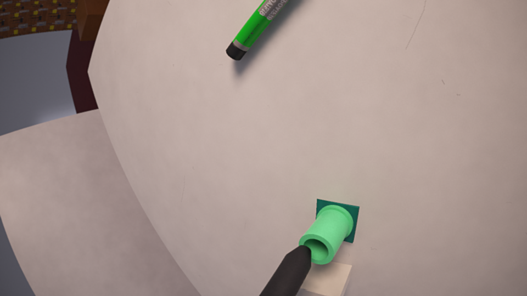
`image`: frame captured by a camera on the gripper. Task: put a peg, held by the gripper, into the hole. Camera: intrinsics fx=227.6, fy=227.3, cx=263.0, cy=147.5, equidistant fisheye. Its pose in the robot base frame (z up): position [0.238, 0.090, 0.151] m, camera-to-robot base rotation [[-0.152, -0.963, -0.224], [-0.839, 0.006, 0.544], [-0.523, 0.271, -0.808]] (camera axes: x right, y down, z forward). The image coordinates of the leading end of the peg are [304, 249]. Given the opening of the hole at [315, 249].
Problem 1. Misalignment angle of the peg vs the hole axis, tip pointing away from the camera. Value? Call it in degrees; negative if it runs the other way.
-8
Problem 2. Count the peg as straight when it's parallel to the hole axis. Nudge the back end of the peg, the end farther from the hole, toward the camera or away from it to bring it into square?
Toward the camera
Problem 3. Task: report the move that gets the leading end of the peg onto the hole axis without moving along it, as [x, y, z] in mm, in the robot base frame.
[-2.1, -5.7, 0.4]
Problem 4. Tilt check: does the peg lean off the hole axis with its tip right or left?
left
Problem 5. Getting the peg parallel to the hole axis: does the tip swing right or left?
right
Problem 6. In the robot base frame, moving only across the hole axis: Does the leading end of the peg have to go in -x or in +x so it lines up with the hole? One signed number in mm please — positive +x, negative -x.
-2.1
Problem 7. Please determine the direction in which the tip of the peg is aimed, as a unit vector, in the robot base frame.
[0.18, -0.02, -0.98]
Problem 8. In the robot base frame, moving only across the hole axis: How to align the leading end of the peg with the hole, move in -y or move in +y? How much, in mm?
5.7 mm -y
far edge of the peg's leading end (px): [302, 252]
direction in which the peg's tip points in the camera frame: [0.50, -0.44, 0.74]
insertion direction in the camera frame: [0.59, -0.26, 0.77]
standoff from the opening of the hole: 4.8 mm
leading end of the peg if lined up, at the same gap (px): [312, 254]
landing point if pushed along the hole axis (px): [307, 245]
